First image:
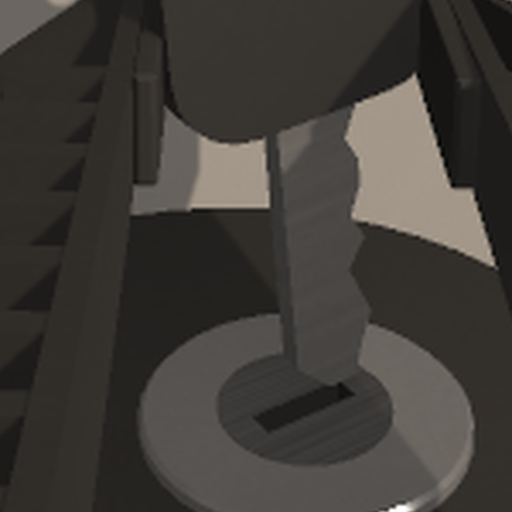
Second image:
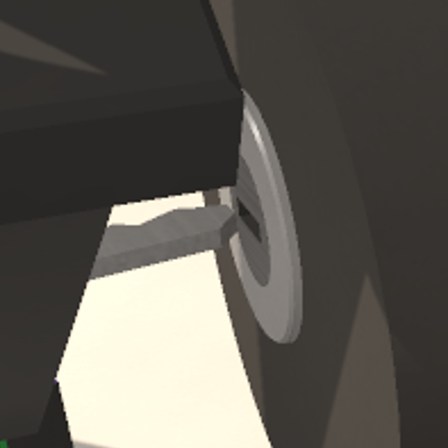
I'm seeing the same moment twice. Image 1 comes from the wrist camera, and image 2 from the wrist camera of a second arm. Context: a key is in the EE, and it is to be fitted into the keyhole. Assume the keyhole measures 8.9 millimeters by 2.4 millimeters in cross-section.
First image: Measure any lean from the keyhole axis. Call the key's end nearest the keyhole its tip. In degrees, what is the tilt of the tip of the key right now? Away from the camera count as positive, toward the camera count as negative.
+3°
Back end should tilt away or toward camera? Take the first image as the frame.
away
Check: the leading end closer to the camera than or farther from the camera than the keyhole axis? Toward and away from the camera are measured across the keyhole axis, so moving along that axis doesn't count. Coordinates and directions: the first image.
Farther
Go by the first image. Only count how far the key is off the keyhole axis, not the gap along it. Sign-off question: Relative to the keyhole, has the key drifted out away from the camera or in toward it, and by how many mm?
Out away from the camera, 3 mm
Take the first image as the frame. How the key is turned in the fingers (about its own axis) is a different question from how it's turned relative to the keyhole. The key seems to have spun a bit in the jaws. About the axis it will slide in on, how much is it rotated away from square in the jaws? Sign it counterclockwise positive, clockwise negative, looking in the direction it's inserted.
31°
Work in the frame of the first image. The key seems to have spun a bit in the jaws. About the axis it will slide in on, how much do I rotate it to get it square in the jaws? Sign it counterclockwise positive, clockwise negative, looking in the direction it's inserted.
-31°
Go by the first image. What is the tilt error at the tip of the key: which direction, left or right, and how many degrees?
Right, 4°
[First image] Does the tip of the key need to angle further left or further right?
Further left
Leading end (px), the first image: (335, 373)
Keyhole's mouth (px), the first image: (304, 405)
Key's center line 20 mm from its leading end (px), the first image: (319, 163)
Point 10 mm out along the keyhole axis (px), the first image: (305, 297)
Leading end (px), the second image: (232, 217)
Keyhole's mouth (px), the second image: (249, 219)
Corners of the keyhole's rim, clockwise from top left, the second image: (236, 195), (259, 223), (262, 245), (239, 216)
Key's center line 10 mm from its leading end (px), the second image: (144, 238)
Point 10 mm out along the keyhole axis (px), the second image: (157, 238)
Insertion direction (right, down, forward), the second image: [0.92, -0.25, 0.29]
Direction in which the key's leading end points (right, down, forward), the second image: [0.88, -0.29, 0.36]
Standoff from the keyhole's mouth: 1 mm
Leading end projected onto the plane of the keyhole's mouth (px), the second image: (240, 216)
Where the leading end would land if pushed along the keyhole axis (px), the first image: (335, 382)
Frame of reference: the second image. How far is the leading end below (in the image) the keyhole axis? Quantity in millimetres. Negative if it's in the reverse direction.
-1
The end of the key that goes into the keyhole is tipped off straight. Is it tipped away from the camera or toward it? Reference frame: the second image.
away
